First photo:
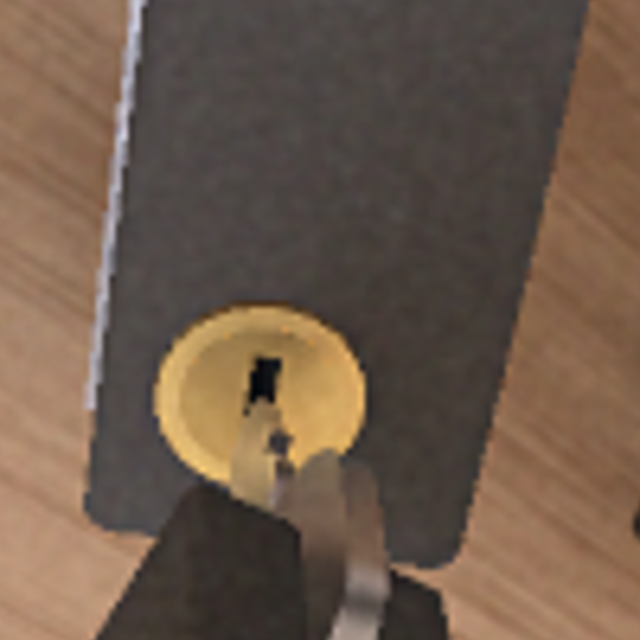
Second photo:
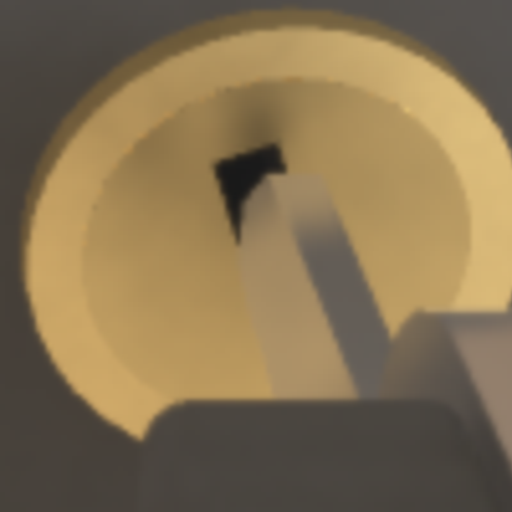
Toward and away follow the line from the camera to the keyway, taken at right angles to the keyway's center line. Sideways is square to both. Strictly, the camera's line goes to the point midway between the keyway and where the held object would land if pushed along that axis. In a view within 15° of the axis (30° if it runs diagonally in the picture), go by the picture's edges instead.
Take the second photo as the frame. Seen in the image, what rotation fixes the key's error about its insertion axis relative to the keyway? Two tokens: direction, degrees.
anticlockwise 20

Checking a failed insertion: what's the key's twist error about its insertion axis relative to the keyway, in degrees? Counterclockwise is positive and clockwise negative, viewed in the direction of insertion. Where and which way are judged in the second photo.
-20°

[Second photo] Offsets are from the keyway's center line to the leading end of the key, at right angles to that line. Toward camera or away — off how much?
1.0 mm toward the camera.

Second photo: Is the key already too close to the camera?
Yes

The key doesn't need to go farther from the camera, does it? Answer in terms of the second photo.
Yes, it does.
